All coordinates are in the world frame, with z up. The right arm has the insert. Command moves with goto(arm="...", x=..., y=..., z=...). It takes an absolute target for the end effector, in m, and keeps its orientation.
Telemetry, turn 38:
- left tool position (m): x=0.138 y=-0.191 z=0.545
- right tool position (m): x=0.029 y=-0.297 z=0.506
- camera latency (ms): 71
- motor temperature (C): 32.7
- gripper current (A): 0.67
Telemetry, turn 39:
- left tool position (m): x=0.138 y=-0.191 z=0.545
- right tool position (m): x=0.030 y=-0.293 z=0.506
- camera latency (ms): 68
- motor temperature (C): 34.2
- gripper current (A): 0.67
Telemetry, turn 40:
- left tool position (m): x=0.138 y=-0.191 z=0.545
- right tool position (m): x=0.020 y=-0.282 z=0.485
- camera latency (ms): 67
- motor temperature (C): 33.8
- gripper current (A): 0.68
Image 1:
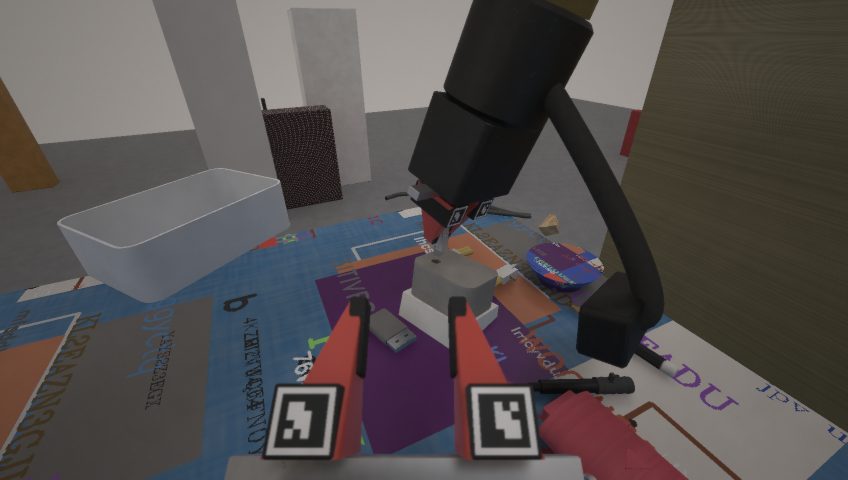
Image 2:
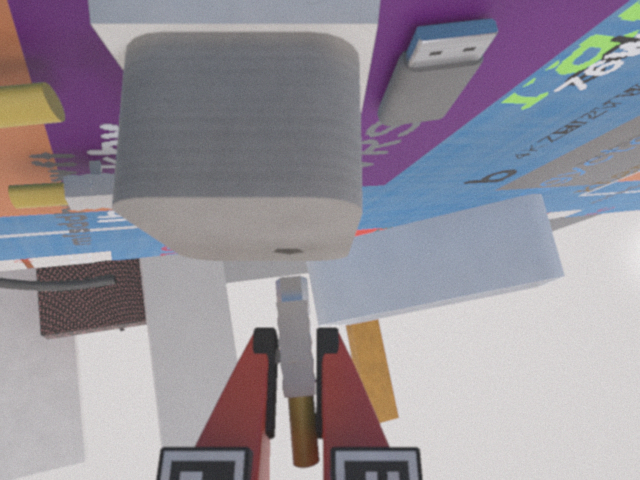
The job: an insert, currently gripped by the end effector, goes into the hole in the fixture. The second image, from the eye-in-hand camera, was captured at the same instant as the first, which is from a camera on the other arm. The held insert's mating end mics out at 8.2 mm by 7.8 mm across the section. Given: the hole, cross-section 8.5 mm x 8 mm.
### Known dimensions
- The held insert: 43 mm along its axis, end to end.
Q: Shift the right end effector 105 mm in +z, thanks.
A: goto(arm="right", x=0.020, y=-0.282, z=0.590)
